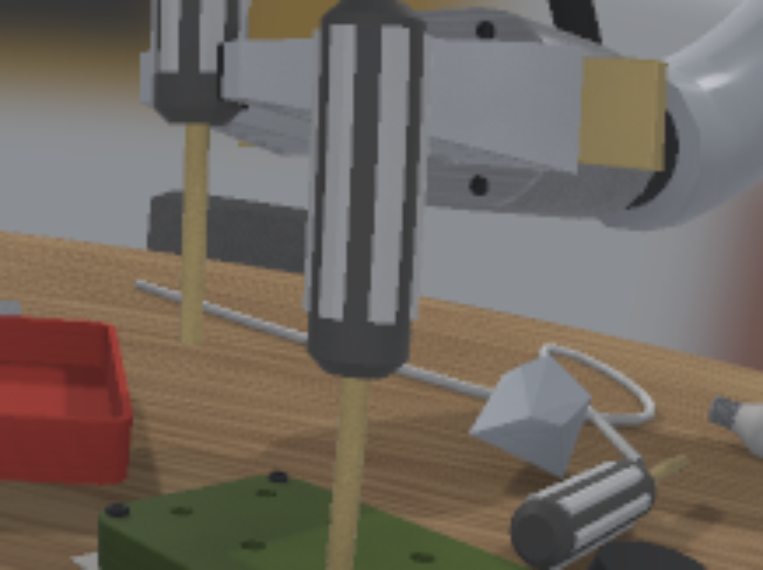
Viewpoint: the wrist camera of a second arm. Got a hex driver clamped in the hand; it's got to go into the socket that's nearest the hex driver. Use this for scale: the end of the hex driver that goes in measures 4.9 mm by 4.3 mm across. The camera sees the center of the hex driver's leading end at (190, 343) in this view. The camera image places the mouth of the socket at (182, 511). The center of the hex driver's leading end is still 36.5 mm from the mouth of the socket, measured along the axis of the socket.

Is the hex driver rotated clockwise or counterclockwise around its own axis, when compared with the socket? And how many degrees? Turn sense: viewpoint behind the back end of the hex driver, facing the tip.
Unclear from this view: probably between 26° clockwise and 43° counterclockwise. I'd look again from closer, or from another side.

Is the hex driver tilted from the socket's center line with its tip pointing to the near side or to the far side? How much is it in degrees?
0°

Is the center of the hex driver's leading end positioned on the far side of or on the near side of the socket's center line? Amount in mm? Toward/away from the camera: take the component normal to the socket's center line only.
Can't tell exactly from this view: somewhere between 4.0 mm to the near side and 6.0 mm to the far side. A closer look or another angle would help.
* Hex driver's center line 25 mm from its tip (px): (194, 222)
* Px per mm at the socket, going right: 4.6
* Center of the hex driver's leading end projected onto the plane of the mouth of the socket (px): (185, 509)
